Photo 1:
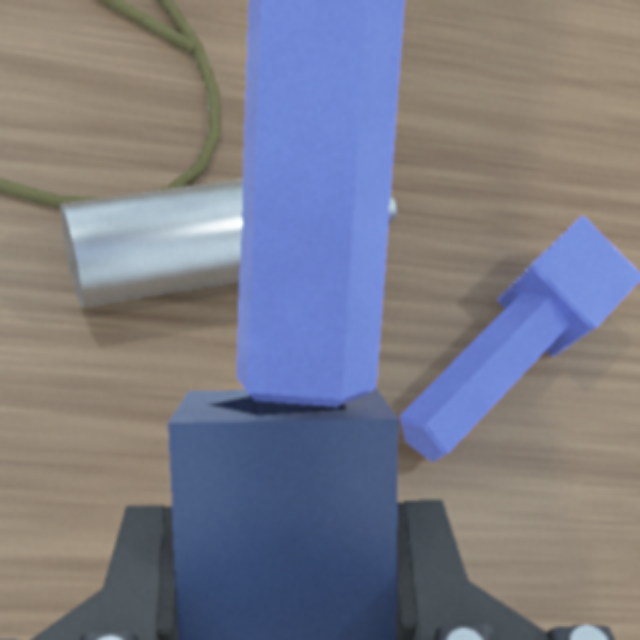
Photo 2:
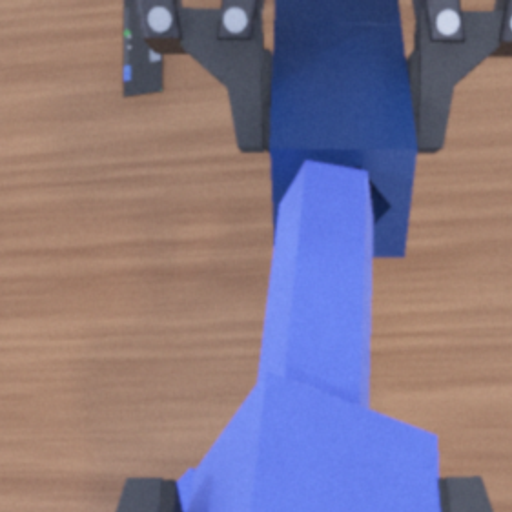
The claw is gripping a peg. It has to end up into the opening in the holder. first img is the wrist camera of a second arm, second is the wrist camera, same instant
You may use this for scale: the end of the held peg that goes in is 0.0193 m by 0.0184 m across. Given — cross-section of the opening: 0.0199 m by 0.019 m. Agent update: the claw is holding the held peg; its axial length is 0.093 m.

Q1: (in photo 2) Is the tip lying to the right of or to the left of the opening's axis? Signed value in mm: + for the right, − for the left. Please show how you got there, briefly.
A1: Tip at (329, 196), opening at (341, 206)
Gap along the axis ≈ 1.8 mm
Pushed straight in, it lands at (329, 191)
Its miss has a component of 11.7 px to the left
Scale that way ≈ 4.88 px/mm
Offset = 11.7 / 4.88 = 2.4 mm
So: -2.4
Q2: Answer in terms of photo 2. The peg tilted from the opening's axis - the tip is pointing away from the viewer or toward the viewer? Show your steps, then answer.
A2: If it were straight, the peg would be seen about 38° from end-on
It's seen about 37° from end-on
Its tail end leans 38 - 37 = 1° toward the viewer, so its tip points away from the viewer
So: Away
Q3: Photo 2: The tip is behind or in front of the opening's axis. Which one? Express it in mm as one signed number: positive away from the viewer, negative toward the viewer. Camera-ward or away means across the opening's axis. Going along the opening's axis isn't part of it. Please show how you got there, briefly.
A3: Photo 2: tip at (329, 196), opening at (341, 206)
Photo 1: tip at (302, 394), opening at (283, 403)
Let g be the gap along the axis, d the offset away from photo 2's camera, and s the offset to the right in photo 2
s ≈ -2.4 mm
In photo 2 it looks -2.0 mm out along the axis: 0.63 g + 0.78 d + 0.01 s = -2.0
In photo 1 it looks 1.2 mm out along the axis: 0.99 g + 0.15 d - 0.01 s = 1.2
Solving: g = 1.8 mm, d = -4.0 mm
So: -4.0
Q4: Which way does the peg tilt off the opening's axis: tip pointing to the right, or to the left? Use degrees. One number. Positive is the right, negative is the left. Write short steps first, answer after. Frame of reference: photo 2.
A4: Tip at (329, 196)
50 mm back along its center line: (316, 381)
If it were straight, that would be at (335, 388)
The difference has a component of 18.6 px to the left
At about 5.93 px/mm, that's 18.6 / 5.93 = 3.1 mm
Its tail end leans asin(3.1 / 50) = 4° that way, so its tip points to the right
So: +4
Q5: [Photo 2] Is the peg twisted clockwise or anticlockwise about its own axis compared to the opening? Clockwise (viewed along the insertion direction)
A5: Clockwise
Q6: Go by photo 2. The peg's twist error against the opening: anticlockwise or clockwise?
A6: The twist error is clockwise.
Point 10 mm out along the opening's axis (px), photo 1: (281, 330)
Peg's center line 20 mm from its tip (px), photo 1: (310, 240)
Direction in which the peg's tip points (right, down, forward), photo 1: [-0.05, 0.96, 0.27]
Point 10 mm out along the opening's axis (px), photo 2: (342, 239)
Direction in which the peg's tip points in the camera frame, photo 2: [0.04, -0.80, 0.60]
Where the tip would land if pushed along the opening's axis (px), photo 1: (302, 407)
